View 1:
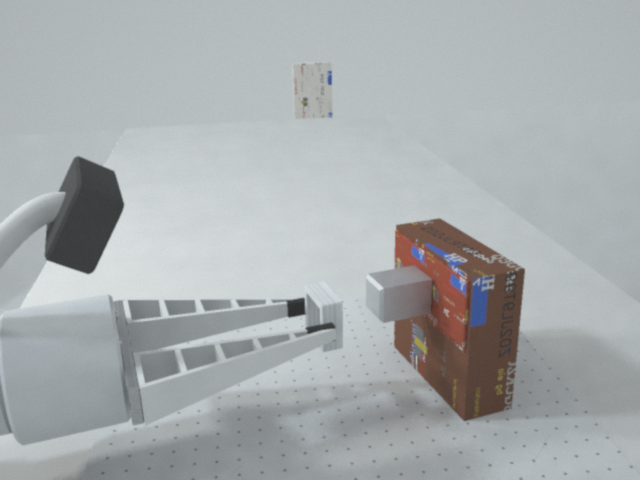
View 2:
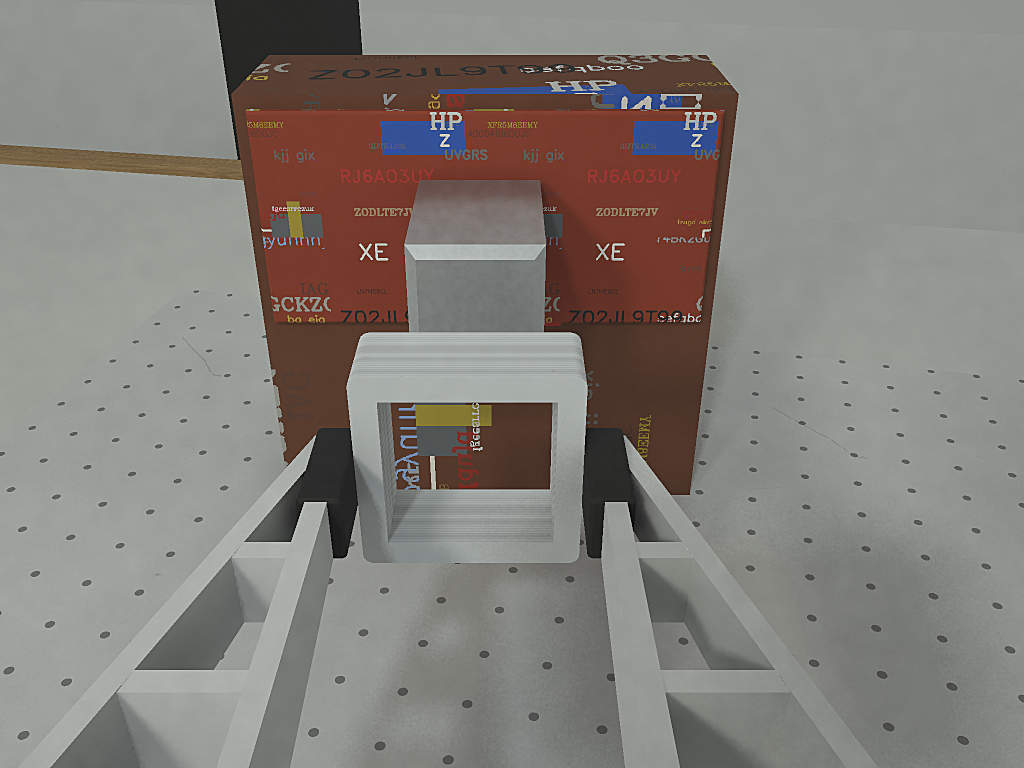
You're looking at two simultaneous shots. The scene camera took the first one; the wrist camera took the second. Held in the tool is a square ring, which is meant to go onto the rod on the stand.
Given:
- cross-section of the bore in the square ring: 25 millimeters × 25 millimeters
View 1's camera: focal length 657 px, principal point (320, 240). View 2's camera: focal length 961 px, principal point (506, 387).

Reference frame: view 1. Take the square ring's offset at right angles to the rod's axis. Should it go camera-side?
Yes.

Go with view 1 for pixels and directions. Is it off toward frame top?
No

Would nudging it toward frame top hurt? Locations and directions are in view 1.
No

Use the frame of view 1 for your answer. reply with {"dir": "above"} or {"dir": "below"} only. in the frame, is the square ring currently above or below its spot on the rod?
{"dir": "below"}
